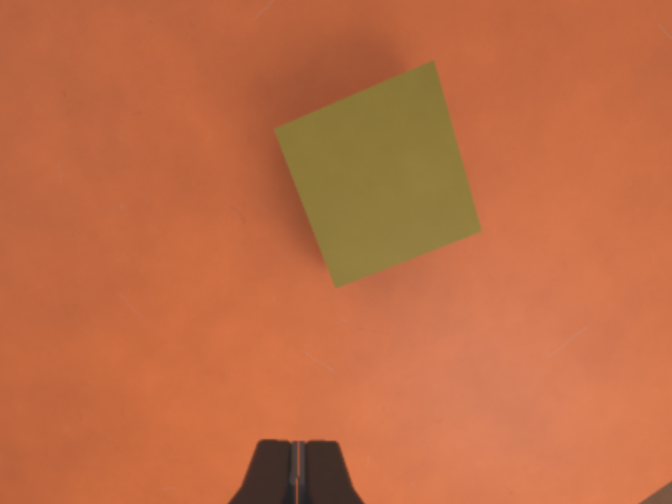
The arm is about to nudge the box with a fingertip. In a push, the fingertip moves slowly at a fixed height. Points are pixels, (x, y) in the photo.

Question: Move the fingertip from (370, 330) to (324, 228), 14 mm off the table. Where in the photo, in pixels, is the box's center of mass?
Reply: (375, 181)

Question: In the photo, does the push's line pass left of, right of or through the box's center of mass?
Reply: Left of it

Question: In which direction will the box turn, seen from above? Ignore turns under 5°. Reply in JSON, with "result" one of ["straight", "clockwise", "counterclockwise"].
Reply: {"result": "clockwise"}
